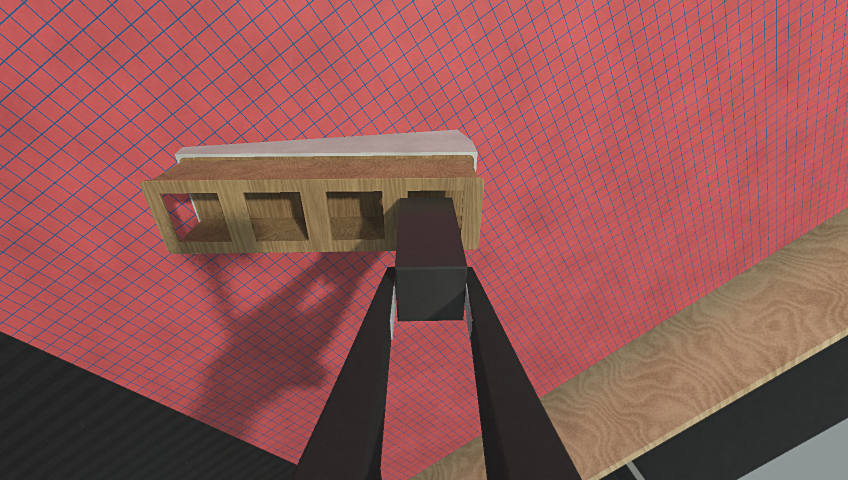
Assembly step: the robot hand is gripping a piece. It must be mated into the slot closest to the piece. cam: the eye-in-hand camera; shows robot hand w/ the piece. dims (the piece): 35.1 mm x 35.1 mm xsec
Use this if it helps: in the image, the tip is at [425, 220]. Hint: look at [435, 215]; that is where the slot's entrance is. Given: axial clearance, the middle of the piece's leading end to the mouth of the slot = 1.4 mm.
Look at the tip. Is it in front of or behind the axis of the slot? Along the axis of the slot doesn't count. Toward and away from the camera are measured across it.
Behind

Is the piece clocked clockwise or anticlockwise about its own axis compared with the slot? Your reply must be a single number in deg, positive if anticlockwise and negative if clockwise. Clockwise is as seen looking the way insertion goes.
0
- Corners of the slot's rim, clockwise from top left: [407, 190], [463, 190], [460, 238], [408, 239]
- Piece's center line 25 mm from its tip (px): [427, 238]
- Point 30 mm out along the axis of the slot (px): [437, 237]
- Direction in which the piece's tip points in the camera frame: [-0.03, -0.51, 0.86]
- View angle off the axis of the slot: 27 degrees
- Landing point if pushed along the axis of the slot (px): [425, 219]
